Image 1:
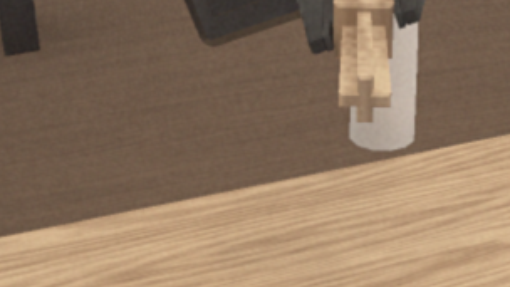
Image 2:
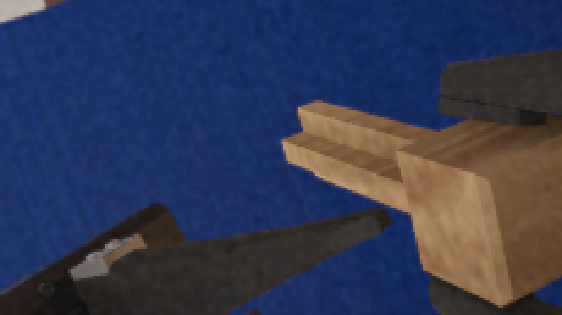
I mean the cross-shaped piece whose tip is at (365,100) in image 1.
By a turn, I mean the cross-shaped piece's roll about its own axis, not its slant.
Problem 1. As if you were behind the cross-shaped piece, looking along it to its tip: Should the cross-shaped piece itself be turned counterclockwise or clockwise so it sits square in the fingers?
Clockwise

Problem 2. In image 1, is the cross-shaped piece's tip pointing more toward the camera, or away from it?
Toward
